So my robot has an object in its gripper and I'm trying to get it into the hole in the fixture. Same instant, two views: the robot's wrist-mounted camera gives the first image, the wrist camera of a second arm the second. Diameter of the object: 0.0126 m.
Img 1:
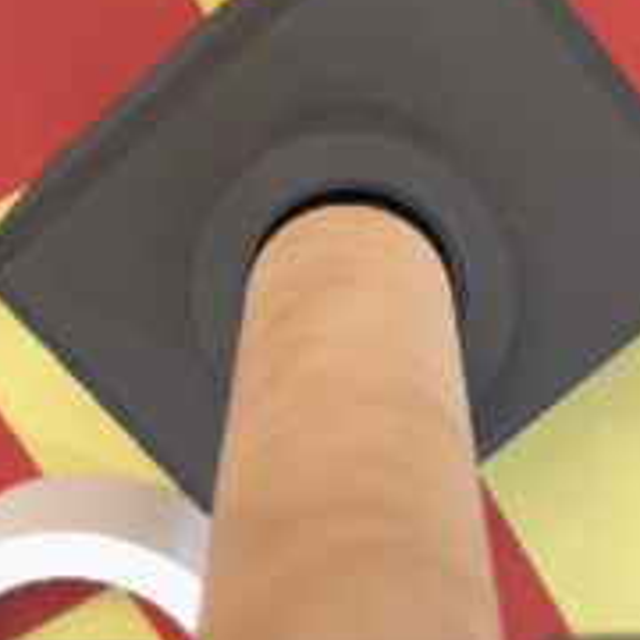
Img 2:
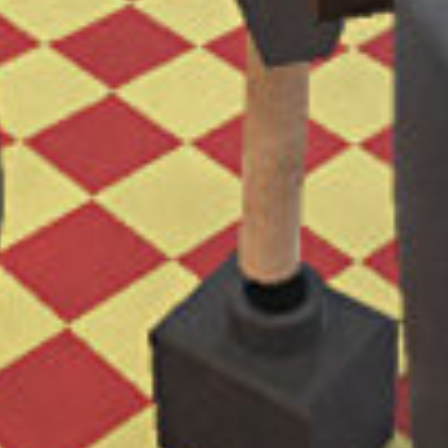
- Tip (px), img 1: (349, 307)
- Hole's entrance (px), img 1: (351, 296)
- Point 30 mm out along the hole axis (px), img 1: (343, 434)
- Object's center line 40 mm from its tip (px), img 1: (348, 568)
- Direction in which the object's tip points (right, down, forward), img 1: [-0.07, -0.47, 0.88]
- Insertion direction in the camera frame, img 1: [-0.06, -0.43, 0.90]
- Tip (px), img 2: (269, 261)
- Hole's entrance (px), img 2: (276, 289)
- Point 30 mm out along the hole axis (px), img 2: (275, 185)
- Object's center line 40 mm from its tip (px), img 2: (276, 112)
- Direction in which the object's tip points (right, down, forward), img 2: [-0.05, 0.82, 0.56]
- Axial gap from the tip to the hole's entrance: 9 mm
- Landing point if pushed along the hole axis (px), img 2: (269, 290)
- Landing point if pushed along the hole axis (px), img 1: (351, 274)
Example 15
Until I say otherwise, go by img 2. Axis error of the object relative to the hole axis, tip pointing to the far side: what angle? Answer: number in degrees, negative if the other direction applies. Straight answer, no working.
-1.3
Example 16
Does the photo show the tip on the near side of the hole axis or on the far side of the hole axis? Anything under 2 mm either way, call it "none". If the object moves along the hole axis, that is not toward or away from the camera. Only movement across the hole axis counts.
none
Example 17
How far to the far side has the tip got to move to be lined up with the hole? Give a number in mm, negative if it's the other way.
0
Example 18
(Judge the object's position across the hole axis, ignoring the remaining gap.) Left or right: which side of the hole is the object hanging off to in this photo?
left
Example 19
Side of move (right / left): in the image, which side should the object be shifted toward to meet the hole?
Right
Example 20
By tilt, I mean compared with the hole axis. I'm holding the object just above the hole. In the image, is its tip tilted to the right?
No
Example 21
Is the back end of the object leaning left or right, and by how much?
Right, 2.3°
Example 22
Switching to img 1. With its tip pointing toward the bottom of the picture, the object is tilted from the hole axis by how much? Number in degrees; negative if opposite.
-2.5
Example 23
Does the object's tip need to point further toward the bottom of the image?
Yes
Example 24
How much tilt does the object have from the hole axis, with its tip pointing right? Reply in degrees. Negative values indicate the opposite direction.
-0.7
